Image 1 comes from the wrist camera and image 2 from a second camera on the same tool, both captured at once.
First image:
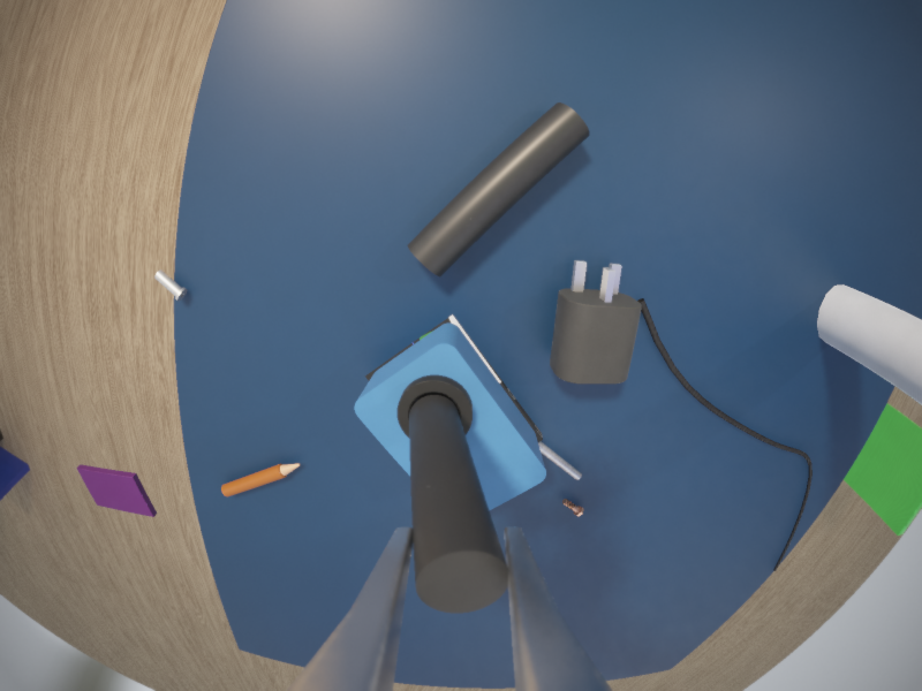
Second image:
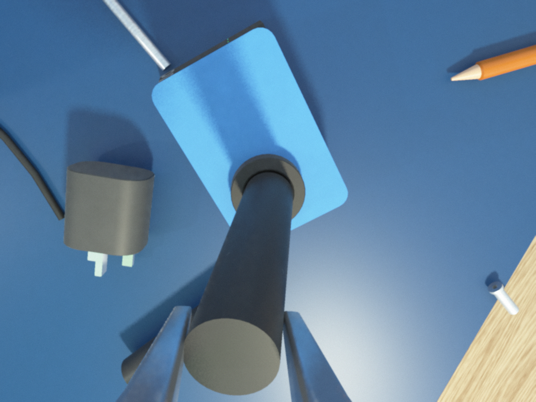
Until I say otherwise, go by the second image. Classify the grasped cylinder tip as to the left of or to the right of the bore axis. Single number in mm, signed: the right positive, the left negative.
0.1
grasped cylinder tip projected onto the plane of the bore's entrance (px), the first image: (434, 416)
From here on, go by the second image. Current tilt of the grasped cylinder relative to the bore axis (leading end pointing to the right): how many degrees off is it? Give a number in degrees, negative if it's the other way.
9
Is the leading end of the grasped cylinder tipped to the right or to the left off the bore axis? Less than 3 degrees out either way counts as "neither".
right
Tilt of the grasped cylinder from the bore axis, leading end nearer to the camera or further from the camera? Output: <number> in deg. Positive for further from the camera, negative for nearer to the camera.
0
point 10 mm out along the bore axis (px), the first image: (432, 425)
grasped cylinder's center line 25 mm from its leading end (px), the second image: (264, 216)
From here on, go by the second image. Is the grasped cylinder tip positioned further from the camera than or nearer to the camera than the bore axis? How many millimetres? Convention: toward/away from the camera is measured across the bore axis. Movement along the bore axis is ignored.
0.0 mm
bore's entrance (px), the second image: (268, 194)
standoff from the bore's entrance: 2.1 mm
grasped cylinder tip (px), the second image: (268, 195)
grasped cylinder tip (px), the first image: (433, 418)
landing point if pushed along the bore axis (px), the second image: (268, 194)
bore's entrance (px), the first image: (434, 416)
